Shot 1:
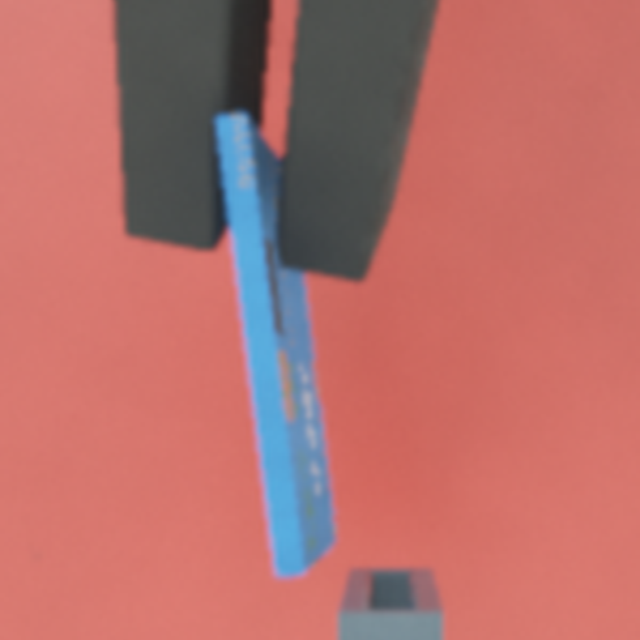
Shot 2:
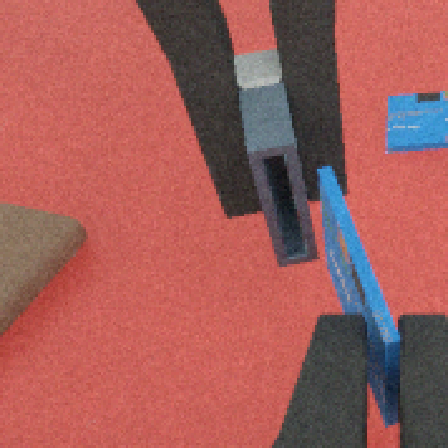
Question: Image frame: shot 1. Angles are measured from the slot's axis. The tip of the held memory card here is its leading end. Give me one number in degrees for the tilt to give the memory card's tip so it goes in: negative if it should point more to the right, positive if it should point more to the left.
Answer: +6.9°
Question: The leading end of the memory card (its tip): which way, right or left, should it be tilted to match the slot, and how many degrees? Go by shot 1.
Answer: Left, 6.9°
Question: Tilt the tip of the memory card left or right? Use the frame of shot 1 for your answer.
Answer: Left
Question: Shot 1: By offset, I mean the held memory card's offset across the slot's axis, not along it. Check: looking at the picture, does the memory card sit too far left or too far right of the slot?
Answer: Too far left
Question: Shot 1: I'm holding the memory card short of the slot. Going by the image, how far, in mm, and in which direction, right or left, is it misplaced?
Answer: 6 mm, left
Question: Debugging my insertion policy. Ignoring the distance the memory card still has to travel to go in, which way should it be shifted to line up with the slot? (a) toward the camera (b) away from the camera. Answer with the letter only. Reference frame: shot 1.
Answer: a
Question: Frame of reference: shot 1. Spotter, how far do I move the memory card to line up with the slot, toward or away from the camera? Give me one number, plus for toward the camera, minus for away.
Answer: +2 mm
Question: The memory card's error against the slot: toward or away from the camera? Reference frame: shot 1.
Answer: Away
